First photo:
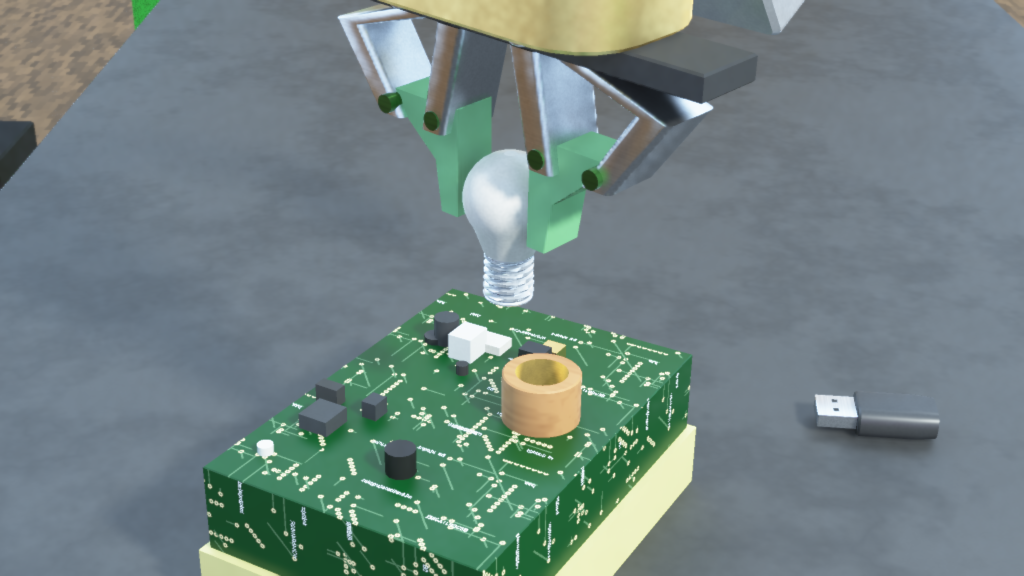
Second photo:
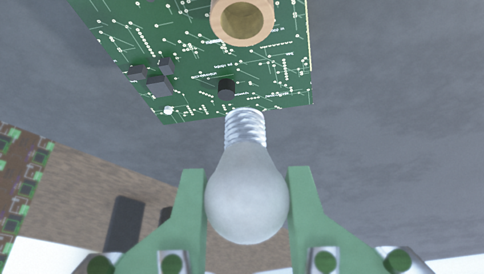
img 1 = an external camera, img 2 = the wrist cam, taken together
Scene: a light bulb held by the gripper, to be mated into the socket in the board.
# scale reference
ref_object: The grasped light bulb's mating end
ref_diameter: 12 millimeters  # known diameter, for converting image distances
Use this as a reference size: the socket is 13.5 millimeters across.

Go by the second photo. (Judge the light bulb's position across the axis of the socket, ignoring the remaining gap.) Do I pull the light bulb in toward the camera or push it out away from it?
Pull it in toward the camera, 13.9 mm.

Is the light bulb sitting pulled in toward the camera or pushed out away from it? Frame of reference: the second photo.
Pushed out away from the camera, 13.9 mm.

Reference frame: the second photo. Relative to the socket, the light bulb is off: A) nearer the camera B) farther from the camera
B

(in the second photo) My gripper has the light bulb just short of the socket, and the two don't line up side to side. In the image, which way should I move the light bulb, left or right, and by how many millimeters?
Left, 1.1 mm

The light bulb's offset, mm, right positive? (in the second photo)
1.1 mm
